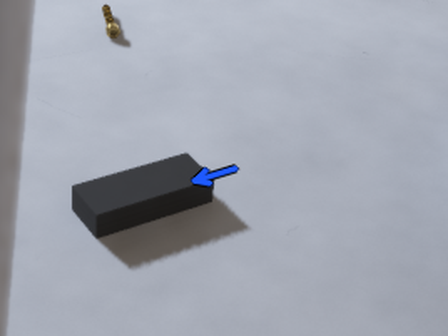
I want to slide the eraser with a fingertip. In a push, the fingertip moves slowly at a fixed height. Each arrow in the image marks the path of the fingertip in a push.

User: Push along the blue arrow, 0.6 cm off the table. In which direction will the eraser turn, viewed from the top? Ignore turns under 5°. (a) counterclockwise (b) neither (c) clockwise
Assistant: b
